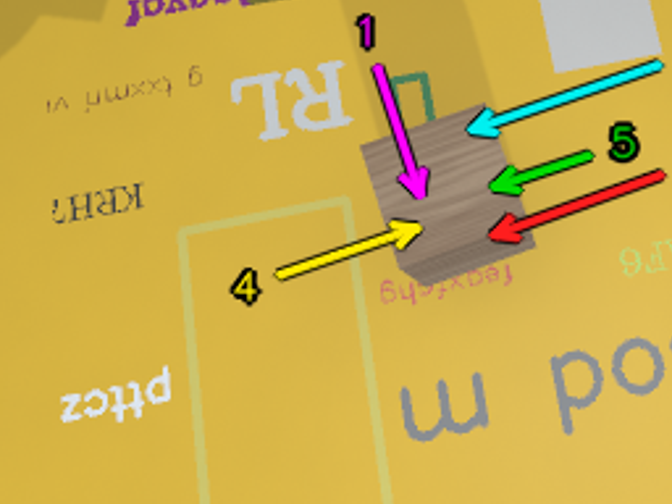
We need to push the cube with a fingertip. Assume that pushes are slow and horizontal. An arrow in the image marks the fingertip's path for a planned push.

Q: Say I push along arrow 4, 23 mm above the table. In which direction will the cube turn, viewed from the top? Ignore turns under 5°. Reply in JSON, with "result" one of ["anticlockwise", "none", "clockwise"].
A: {"result": "anticlockwise"}
